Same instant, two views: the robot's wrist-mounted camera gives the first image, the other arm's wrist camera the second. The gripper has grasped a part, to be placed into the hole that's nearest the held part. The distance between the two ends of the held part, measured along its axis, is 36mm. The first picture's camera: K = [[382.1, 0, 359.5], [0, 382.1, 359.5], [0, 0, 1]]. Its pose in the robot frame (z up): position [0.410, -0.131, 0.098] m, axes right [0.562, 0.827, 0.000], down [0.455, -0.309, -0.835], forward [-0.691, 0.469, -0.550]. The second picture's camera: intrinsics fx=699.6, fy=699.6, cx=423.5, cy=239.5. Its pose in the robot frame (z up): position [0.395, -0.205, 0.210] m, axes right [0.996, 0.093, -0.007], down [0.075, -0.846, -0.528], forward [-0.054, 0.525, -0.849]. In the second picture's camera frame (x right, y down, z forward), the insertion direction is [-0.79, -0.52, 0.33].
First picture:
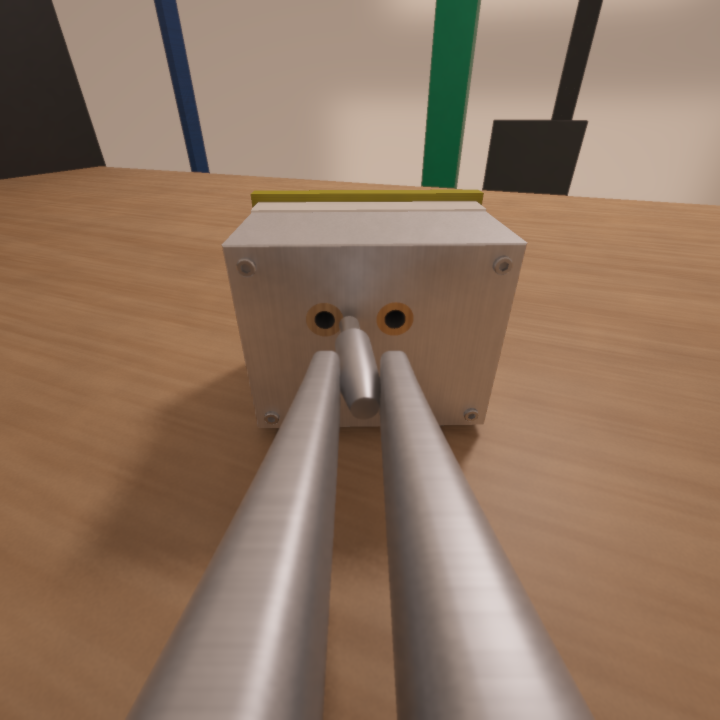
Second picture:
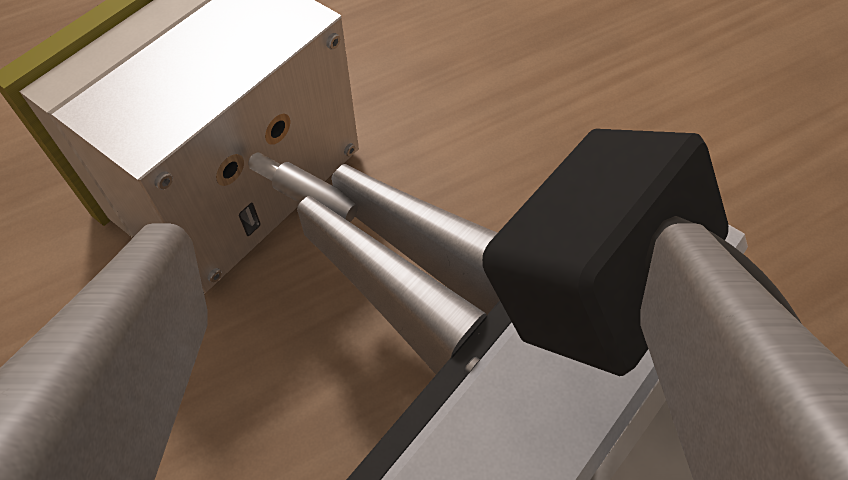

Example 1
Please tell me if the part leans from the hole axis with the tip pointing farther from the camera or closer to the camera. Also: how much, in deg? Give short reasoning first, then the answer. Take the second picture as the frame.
If it were straight, the part would be seen about 56° from end-on
It's seen about 58° from end-on
Its back end leans 58 - 56 = 2° farther from the camera, so its tip points closer to the camera
Answer: 2° closer

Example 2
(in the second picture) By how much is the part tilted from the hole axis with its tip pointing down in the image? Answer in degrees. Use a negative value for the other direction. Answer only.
5

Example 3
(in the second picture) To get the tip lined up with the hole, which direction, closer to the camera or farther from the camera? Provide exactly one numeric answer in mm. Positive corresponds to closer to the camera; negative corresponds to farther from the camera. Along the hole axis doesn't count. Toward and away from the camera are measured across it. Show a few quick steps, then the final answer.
The second picture: tip at (253, 159), hole at (230, 170)
The first picture: tip at (348, 323), hole at (324, 320)
Let g be the gap along the axis, d the offset away from the second picture's camera, and s the offset downward in the second picture
s ≈ -6.3 mm
In the second picture it looks 3.4 mm out along the axis: 0.82 g + 0.58 d + 0.01 s = 3.4
In the first picture it looks 6.6 mm across the axis (right is positive): 0.51 d - 0.86 s = 6.6
Solving: g = 2.6 mm, d = 2.3 mm
Answer: 2.3

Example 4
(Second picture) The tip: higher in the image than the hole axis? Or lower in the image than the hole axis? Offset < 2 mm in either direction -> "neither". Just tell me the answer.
Higher
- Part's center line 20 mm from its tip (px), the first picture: (356, 363)
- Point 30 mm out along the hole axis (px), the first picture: (317, 384)
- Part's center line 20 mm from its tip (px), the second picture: (306, 189)
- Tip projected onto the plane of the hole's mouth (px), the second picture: (246, 155)
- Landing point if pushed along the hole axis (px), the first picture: (348, 319)

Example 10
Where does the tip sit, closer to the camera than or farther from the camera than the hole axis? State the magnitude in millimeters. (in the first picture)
0.7 mm closer

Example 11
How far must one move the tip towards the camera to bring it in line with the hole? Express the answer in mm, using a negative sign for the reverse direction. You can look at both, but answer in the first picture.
-0.7
